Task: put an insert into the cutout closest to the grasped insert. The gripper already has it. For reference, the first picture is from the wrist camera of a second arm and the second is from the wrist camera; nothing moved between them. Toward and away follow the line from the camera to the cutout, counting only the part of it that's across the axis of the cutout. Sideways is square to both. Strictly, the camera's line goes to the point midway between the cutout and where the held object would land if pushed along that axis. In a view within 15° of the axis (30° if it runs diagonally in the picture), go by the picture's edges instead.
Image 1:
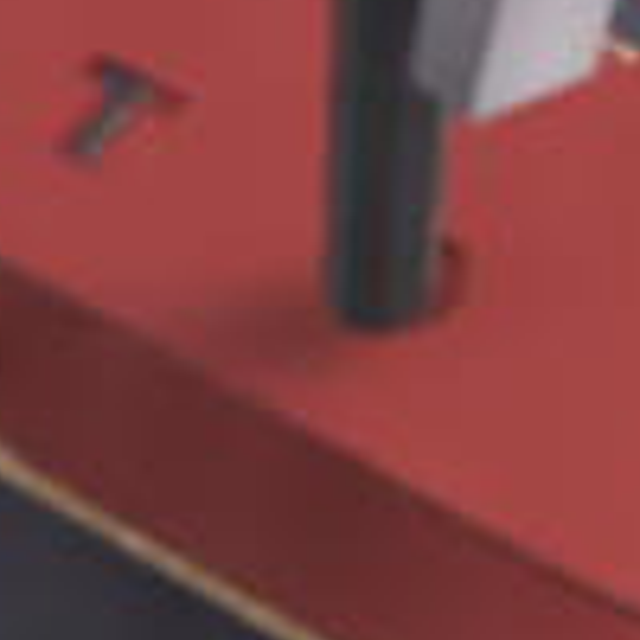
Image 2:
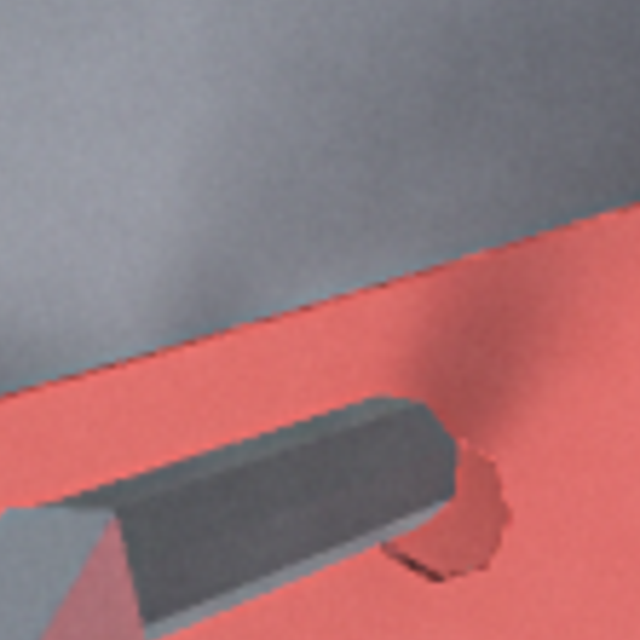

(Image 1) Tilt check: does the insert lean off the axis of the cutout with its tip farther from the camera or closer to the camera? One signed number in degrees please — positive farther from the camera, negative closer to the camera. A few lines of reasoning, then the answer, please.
If it were straight, the insert would be seen about 34° from end-on
It's seen about 28° from end-on
Its rear end leans 34 - 28 = 6° closer to the camera, so its tip points farther from the camera
Answer: 6

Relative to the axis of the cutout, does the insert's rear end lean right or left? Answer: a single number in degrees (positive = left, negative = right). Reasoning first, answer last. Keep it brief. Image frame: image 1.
Tip at [376, 288]
30 mm back along its center line: [389, 79]
If it were straight, that would be at [303, 57]
The difference has a component of 76.3 px right
At about 14.82 px/mm, that's 76.3 / 14.82 = 5.1 mm
Its rear end leans asin(5.1 / 30) = 10° that way, so its tip points left
Answer: -10

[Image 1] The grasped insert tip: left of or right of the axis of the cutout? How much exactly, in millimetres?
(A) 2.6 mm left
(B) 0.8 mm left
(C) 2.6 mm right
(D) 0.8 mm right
A

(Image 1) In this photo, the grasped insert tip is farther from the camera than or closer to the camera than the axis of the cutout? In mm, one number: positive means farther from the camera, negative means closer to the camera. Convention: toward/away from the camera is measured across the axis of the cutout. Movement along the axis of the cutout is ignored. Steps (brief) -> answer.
Image 1: tip at [376, 288], cutout at [410, 281]
Image 2: tip at [399, 460], cutout at [439, 507]
Let g be the gap along the axis, d the offset away from image 1's camera, and s the offset to the right in image 1
s ≈ -2.6 mm
In image 1 it looks 0.2 mm out along the axis: 0.55 g + 0.83 d + 0.01 s = 0.2
In image 2 it looks 1.4 mm out along the axis: 0.32 g - 0.73 d + 0.6 s = 1.4
Solving: g = 3.9 mm, d = -2.3 mm
Answer: -2.3

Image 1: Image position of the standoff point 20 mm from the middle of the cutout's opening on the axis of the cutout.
[366, 134]

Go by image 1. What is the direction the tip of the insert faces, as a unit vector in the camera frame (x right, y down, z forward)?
[-0.18, 0.54, 0.82]

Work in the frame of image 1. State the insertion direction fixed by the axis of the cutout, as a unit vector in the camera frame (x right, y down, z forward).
[0.02, 0.59, 0.80]

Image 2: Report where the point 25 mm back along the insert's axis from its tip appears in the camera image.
[178, 544]

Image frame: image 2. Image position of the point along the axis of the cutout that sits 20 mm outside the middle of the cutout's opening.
[329, 540]

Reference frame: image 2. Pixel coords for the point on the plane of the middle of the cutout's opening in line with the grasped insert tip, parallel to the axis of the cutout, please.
[419, 455]

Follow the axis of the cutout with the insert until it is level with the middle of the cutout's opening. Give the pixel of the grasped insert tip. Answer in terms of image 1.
[385, 315]
